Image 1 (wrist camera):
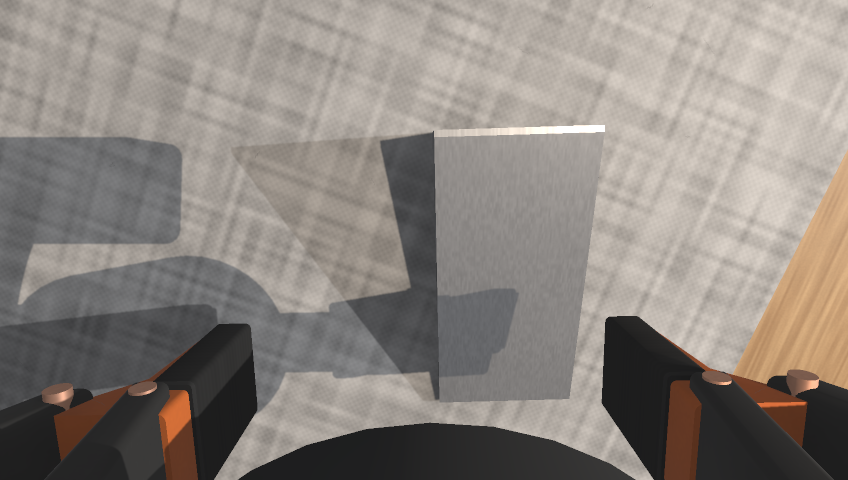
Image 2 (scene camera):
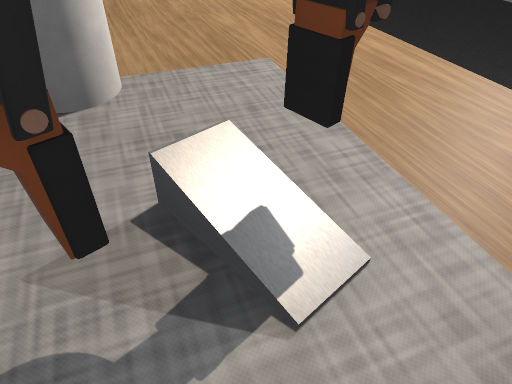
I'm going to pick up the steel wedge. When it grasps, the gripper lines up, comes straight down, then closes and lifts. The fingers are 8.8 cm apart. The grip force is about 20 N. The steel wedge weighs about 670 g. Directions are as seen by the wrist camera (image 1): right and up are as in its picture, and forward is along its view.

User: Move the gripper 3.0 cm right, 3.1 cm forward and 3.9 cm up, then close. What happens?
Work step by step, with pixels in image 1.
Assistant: Open fingertips: (382, 218) and (664, 213)
Their height above the table: 2.2 cm
Way in: clear.
The fingers overlap it by 0.6 cm from their tips.
Width at the pads: 4.8 cm
Once gripped, the pads press on it head-on.
Weight: about 670 g
Center of mass: (507, 238), 1.1 cm horizontally from the middle of where it's gripped
The pads can hold that.
Answer: It's held firmly, and lifts cleanly.

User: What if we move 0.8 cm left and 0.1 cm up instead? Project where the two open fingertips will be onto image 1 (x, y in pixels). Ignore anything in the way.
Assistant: (222, 363) and (569, 357)

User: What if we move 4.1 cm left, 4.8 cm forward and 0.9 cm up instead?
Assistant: (182, 307) and (436, 302)

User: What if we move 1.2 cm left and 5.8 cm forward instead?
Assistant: (272, 329) and (514, 324)

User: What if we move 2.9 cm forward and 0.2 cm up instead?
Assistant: (285, 340) and (570, 334)
